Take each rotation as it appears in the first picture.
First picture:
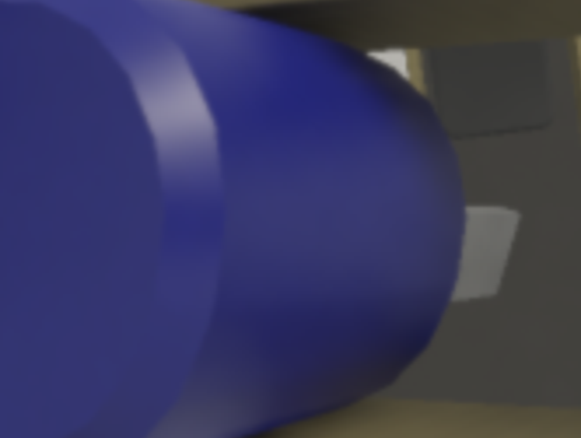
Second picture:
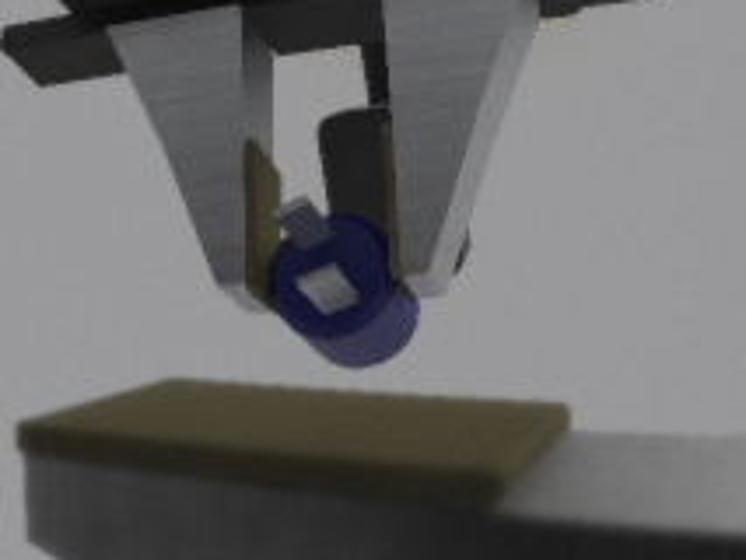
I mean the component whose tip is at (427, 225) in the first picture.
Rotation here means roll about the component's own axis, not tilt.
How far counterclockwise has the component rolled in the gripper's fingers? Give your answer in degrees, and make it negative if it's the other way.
-18
